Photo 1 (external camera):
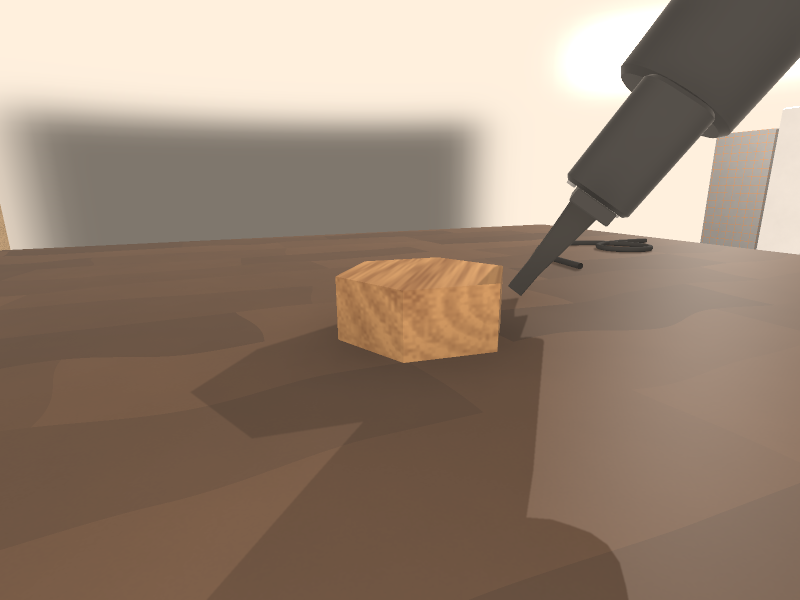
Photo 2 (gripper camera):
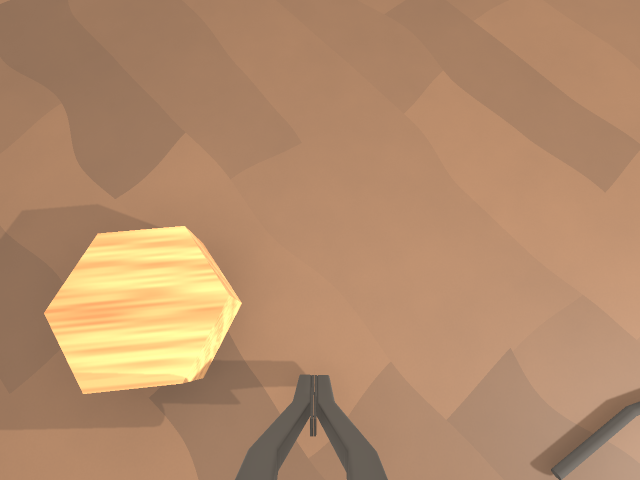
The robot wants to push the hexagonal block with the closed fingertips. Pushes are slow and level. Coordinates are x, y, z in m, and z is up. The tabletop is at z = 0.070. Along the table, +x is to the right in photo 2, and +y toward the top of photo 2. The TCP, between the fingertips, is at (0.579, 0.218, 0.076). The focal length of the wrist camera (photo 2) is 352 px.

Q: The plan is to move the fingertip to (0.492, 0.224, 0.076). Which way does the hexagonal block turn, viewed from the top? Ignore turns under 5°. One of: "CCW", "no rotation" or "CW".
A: CW
